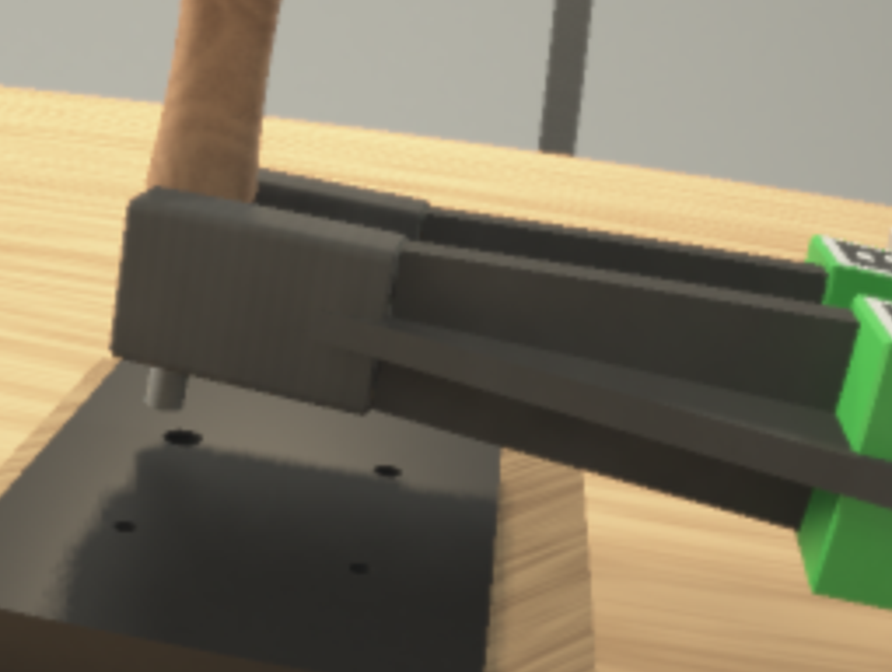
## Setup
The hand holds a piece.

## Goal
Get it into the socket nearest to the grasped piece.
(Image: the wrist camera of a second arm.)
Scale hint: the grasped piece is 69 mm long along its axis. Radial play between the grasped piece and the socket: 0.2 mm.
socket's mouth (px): (183, 437)
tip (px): (164, 404)
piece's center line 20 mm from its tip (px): (192, 241)
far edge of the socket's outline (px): (183, 429)
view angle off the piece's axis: 69.1°
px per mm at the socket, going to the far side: 3.4
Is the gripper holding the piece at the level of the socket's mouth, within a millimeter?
no
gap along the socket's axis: 4.3 mm
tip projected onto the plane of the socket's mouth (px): (161, 438)
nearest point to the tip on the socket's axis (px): (185, 404)
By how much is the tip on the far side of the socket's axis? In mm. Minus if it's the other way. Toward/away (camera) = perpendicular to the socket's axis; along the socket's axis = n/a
-0.7
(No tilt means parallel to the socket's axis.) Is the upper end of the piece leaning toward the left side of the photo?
No
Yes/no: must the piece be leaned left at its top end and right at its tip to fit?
yes
